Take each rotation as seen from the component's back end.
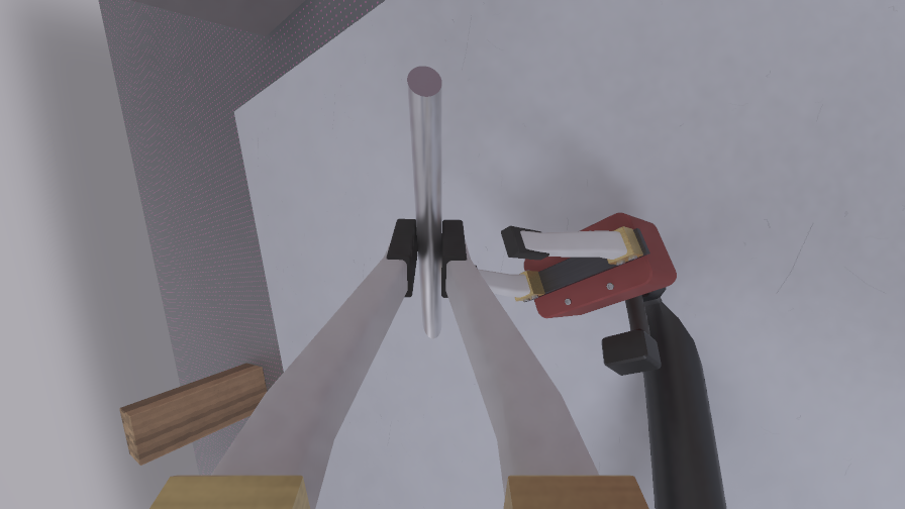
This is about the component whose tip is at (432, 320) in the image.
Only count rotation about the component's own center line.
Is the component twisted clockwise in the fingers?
No
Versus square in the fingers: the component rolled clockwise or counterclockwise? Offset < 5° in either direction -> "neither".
Counterclockwise
